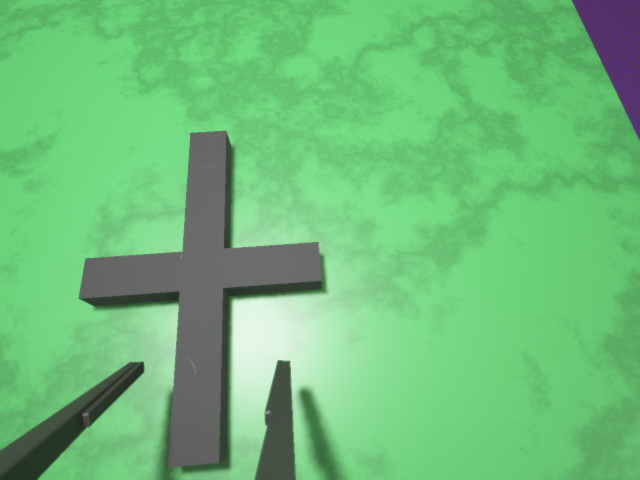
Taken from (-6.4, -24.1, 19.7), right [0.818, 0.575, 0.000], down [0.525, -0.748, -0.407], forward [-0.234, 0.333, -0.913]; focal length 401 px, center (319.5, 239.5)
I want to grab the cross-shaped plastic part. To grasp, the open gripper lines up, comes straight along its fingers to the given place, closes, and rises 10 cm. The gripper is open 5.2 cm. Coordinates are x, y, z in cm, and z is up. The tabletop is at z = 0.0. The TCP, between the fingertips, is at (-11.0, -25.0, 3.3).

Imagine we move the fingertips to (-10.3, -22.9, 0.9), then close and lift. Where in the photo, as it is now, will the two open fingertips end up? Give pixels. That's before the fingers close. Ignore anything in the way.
(208, 343) and (321, 342)

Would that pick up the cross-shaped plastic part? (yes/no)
no

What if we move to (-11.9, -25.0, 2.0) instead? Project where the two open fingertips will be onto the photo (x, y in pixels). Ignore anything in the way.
(141, 356) and (263, 355)
